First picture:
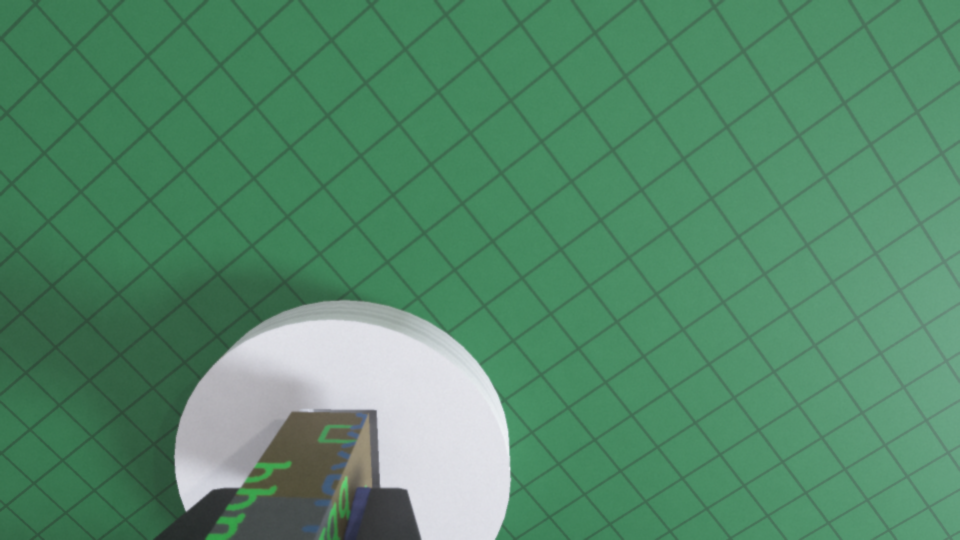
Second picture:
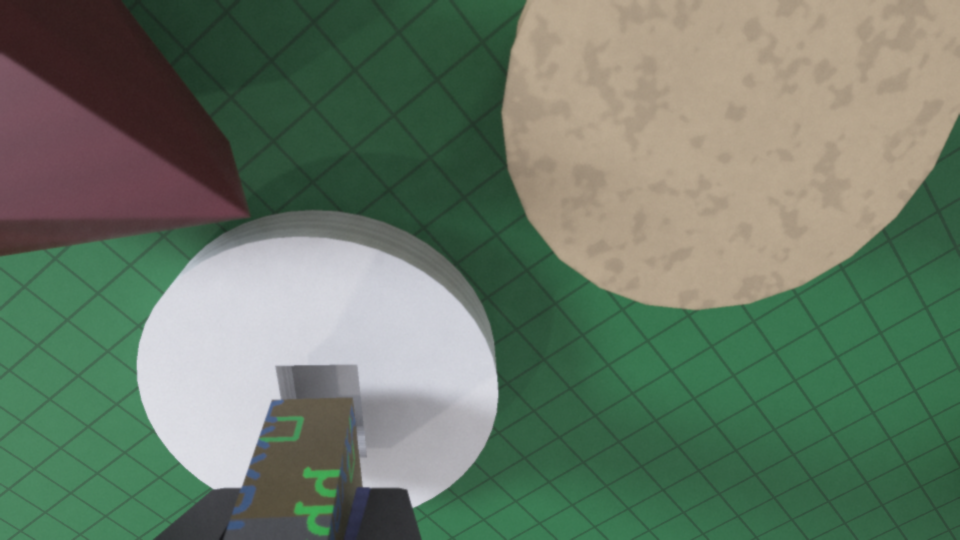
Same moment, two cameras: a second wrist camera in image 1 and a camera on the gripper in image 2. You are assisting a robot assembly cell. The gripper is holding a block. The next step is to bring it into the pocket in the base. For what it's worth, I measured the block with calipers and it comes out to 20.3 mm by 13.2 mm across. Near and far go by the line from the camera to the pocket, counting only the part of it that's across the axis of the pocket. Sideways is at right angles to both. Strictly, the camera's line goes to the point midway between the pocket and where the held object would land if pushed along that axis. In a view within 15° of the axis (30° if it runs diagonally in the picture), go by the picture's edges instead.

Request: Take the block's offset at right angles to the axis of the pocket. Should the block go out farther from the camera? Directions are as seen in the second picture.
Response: No
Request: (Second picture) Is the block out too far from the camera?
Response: Yes
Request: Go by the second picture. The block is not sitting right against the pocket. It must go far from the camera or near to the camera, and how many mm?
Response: Near to the camera, by 2.4 mm.
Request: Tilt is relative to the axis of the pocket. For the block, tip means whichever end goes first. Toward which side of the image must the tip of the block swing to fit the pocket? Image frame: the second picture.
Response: Right
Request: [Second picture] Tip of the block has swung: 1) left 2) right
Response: 1
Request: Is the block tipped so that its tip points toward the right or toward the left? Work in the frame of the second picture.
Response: Its tip points toward the left.
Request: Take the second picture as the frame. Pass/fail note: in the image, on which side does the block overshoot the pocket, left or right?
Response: Right
